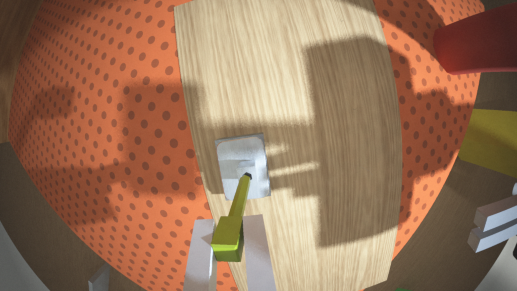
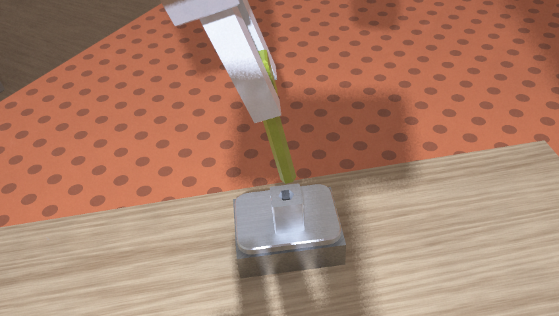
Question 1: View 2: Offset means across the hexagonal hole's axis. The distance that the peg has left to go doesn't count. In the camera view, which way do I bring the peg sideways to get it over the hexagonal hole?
To the left
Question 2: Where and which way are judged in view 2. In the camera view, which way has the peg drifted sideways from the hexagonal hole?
To the right
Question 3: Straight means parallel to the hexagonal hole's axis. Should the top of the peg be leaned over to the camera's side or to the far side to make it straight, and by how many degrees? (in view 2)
To the camera's side, 3 degrees.
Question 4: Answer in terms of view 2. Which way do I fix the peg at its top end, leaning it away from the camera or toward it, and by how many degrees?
Toward the camera, 3°
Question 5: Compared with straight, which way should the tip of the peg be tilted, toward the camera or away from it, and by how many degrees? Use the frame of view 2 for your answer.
Away from the camera, 3°
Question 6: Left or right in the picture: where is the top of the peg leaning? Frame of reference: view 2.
Left
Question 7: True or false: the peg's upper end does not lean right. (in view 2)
true
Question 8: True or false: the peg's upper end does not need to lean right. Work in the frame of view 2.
false
